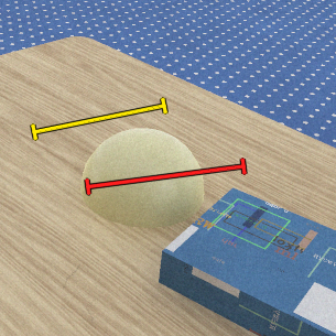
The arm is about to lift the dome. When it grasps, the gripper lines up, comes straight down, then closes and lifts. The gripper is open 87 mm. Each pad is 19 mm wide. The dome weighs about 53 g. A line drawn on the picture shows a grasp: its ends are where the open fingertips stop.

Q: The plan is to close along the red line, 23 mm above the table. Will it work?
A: No.
